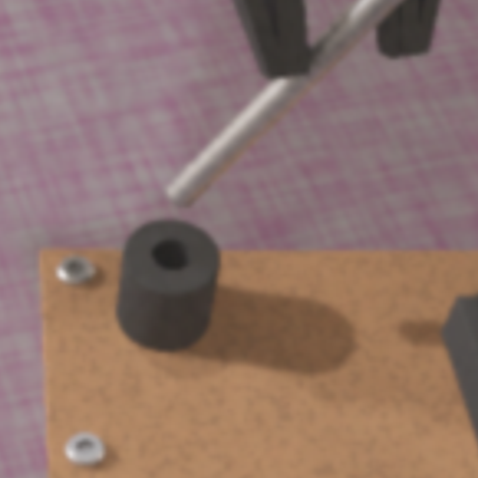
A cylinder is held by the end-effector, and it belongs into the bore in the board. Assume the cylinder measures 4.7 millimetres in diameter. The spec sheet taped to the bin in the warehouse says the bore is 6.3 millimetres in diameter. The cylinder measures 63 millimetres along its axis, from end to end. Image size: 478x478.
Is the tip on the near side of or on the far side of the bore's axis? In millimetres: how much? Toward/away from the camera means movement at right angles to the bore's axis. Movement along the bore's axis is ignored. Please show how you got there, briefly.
Tip at (176, 198), bore at (172, 254)
Gap along the axis ≈ 9.1 mm
Pushed straight in, it lands at (170, 236)
Its miss has a component of 17.4 px to the far side
Scale that way ≈ 4.96 px/mm
Offset = 17.4 / 4.96 = 3.5 mm
=> Far side, 3.5 mm
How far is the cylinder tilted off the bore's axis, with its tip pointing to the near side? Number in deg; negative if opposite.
14
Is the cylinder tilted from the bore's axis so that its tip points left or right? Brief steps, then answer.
Tip at (176, 198)
30 mm back along its center line: (310, 66)
If it were straight, that would be at (198, 53)
The difference has a component of 115.0 px right
At about 7.23 px/mm, that's 115.0 / 7.23 = 15.9 mm
Its rear end leans asin(15.9 / 30) = 32° that way, so its tip points left
=> Left
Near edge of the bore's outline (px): (169, 270)
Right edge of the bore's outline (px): (192, 257)
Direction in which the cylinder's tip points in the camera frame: [-0.57, 0.57, 0.59]
